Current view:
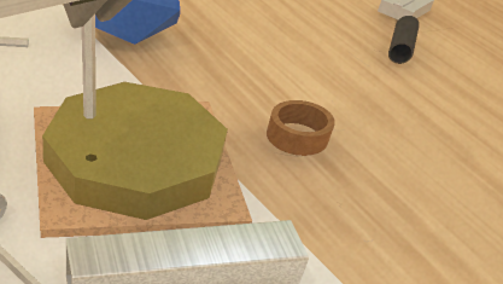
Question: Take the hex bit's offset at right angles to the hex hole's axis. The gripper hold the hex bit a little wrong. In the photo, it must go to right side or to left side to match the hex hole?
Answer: Right side
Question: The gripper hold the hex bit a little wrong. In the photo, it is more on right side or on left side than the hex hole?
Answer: Left side
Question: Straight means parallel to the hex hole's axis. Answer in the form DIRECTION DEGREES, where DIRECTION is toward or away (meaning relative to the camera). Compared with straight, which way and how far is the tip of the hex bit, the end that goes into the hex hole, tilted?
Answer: away 2
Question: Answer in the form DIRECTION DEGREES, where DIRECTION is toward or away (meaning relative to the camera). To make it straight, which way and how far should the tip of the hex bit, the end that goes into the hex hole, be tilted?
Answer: toward 2
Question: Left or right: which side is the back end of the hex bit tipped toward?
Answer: Left
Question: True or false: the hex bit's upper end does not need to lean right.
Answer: false
